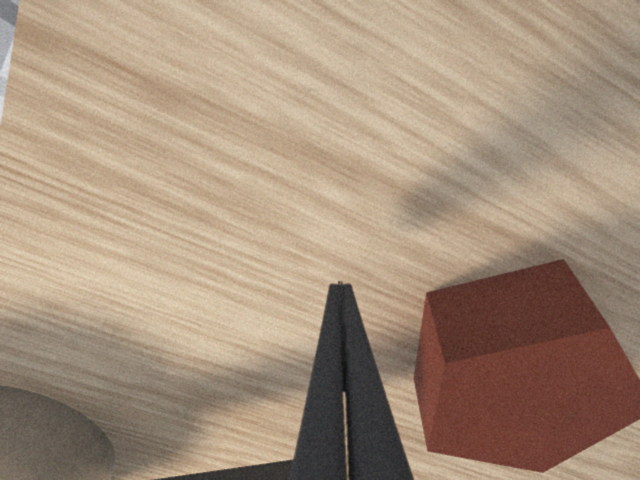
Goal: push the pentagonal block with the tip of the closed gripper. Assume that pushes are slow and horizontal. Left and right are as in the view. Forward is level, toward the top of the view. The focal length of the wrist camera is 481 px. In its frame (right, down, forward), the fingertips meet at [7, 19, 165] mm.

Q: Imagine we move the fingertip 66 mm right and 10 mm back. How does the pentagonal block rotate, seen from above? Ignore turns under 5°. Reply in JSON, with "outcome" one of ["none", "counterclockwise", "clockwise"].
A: {"outcome": "clockwise"}

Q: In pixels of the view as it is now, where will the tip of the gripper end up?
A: [526, 317]

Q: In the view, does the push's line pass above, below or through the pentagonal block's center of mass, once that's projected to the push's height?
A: Above it

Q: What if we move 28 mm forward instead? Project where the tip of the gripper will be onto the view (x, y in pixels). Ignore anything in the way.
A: [342, 228]

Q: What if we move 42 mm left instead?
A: [217, 295]
